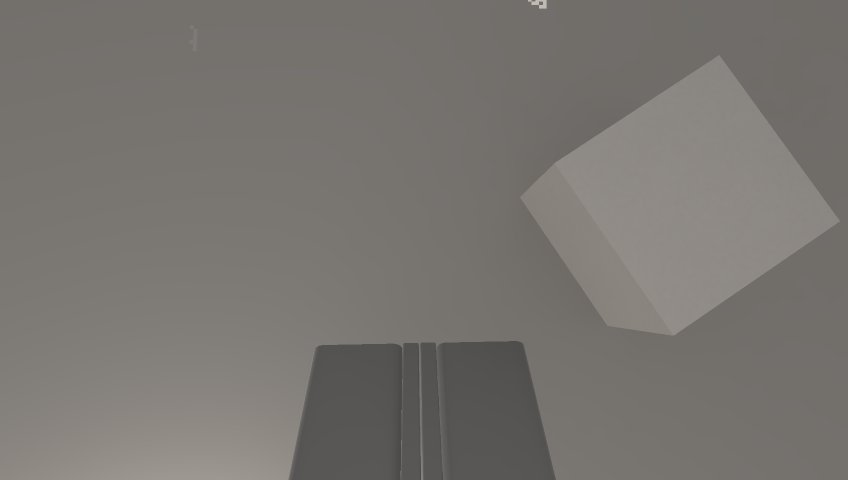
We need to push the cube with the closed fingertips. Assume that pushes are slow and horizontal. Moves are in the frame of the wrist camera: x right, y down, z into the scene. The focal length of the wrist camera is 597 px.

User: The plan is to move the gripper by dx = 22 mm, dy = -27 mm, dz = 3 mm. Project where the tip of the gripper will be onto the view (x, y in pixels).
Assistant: (559, 192)

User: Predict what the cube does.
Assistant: It slides, and turns clockwise by about 20° (seen from above).

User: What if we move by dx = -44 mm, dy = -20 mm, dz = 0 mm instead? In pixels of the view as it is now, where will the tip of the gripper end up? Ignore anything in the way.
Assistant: (136, 236)
